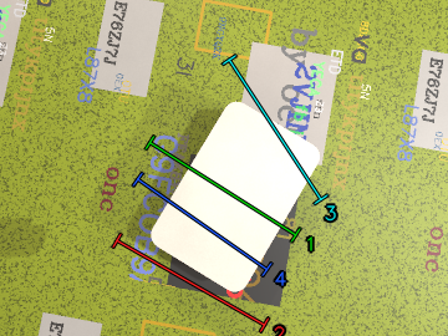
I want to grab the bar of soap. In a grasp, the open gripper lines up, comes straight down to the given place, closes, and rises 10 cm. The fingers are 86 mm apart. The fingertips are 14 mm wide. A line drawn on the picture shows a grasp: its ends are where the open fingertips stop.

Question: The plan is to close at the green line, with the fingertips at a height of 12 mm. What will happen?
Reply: It's held firmly, and lifts cleanly.
